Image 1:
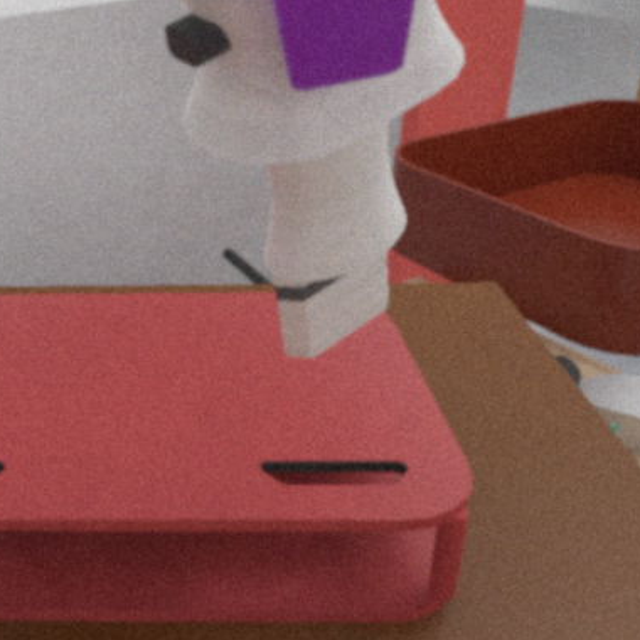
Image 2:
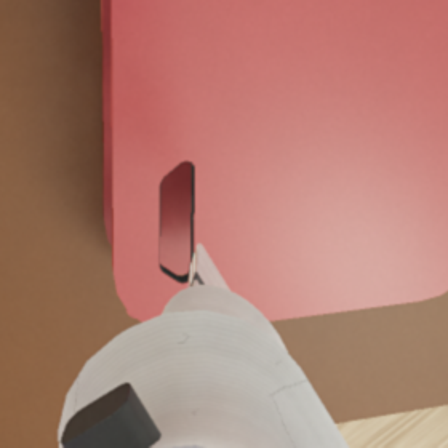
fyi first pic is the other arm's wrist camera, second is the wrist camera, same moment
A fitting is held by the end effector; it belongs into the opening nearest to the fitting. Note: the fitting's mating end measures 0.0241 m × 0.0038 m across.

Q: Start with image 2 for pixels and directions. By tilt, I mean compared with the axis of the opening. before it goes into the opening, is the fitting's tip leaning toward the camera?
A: no
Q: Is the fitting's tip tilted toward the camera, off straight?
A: No.
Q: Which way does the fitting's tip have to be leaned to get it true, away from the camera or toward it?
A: Toward
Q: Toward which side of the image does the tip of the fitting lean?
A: Right
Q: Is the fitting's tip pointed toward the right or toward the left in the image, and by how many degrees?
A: Toward the right, 9°
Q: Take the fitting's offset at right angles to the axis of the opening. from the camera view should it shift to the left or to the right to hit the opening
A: to the left
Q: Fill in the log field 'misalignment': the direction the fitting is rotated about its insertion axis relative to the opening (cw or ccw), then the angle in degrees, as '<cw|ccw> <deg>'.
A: ccw 32
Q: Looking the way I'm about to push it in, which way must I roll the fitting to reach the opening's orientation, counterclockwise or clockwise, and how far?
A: Clockwise, 32°.
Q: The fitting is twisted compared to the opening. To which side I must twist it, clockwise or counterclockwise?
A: Clockwise
